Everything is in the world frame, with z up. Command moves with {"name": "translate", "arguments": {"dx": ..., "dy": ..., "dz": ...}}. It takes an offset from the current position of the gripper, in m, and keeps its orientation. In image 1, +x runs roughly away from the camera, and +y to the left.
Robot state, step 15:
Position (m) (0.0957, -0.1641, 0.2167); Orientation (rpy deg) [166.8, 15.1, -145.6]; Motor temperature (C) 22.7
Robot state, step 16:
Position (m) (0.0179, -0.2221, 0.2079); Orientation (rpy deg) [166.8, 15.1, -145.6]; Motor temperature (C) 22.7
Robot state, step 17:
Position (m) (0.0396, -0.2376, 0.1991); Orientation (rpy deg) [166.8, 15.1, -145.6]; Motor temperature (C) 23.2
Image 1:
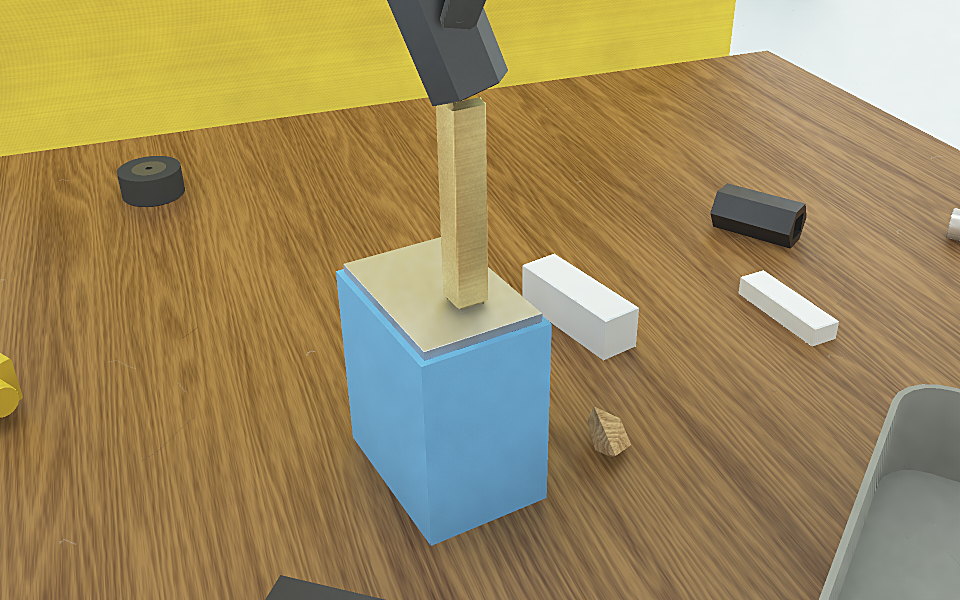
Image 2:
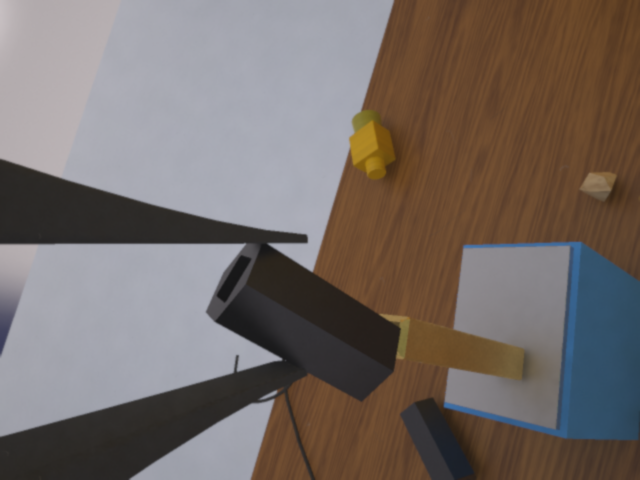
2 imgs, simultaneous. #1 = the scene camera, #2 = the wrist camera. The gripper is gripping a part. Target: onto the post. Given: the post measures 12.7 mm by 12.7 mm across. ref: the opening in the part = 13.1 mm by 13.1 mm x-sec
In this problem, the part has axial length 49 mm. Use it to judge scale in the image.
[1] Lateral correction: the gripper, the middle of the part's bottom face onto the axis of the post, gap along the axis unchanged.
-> {"name": "translate", "arguments": {"dx": 0.0066, "dy": 0.0042, "dz": 0.0000}}
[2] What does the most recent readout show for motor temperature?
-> 23.2 C
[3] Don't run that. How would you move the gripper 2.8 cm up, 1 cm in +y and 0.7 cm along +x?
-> {"name": "translate", "arguments": {"dx": 0.0070, "dy": 0.0100, "dz": 0.0280}}
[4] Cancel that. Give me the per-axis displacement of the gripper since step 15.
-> (-0.0561, -0.0735, -0.0176)
